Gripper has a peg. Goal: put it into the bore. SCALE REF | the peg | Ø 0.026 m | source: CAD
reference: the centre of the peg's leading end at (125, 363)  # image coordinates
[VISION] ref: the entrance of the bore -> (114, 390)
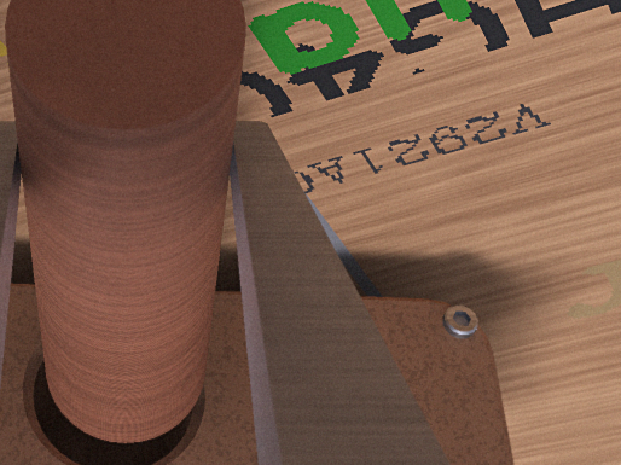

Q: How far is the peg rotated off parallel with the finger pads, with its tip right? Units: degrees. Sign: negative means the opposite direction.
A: 0.0
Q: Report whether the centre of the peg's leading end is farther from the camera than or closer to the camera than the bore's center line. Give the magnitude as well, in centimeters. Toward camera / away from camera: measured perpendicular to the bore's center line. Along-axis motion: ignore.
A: Farther, 0.3 cm
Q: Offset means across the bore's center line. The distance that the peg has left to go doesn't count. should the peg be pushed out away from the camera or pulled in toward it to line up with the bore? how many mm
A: pulled in toward the camera, 3 mm
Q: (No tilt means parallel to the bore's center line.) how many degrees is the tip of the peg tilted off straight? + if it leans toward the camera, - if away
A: -7.1°
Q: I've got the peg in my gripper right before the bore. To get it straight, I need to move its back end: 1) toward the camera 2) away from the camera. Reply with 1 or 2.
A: 2
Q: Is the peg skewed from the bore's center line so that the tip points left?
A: No
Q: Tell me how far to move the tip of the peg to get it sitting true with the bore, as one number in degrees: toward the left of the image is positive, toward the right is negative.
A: 3.5°
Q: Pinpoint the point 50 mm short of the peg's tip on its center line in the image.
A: (125, 224)
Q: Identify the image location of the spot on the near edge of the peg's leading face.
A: (113, 442)
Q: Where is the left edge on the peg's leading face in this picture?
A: (46, 352)
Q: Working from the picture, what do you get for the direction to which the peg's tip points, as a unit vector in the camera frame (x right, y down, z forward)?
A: [0.00, 0.57, 0.82]
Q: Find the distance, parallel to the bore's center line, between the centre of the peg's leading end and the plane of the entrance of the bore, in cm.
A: 0.3 cm
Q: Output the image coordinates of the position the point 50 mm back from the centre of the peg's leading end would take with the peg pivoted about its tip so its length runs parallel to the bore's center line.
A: (154, 188)
